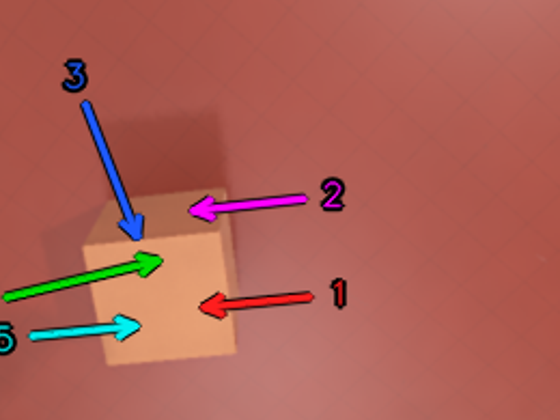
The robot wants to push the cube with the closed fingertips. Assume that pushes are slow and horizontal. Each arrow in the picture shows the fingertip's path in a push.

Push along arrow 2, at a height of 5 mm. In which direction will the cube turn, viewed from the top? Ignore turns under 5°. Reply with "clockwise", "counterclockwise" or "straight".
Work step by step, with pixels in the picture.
The push goes from (303, 198) to (194, 210).
In the picture, it goes mostly left.
The center of mass is at (168, 272). Projected to the push's height, it's at (173, 253).
The push's line passes above the center of mass.
Pushing left, above the center of mass, turns it counterclockwise.
Answer: counterclockwise
